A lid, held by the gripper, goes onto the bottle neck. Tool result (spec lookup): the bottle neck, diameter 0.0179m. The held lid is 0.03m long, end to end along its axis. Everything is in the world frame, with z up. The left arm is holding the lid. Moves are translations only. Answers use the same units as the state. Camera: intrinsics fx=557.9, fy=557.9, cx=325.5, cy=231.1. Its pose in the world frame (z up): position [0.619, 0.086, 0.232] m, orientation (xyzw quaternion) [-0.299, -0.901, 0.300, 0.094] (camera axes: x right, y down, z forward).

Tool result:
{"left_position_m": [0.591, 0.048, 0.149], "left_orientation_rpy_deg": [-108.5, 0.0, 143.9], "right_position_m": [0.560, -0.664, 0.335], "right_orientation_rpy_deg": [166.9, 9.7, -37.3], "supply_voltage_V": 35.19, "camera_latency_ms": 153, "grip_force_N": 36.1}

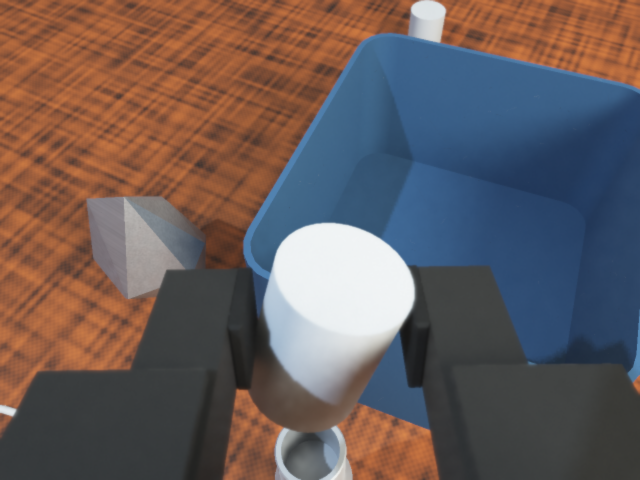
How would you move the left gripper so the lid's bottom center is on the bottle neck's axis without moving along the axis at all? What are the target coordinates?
[0.592, 0.049, 0.149]
